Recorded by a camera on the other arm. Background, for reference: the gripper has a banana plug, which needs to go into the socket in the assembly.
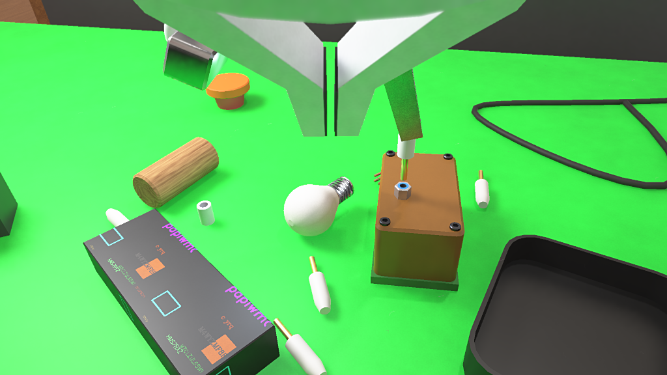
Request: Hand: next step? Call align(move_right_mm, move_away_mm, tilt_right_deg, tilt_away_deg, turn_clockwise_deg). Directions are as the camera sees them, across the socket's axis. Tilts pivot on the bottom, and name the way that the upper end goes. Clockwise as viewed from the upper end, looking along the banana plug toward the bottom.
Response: align(0.0, 0.1, 0, 0, 0)
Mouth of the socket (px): (403, 185)
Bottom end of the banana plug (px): (403, 179)
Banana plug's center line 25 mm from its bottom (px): (406, 144)
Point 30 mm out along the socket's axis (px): (406, 143)
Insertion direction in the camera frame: [0.03, 0.80, 0.59]
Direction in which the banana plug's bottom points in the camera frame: [0.03, 0.80, 0.59]
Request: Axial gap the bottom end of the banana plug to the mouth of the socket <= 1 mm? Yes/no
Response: No
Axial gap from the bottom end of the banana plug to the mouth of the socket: 4.7 mm
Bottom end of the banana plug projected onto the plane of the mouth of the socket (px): (403, 185)
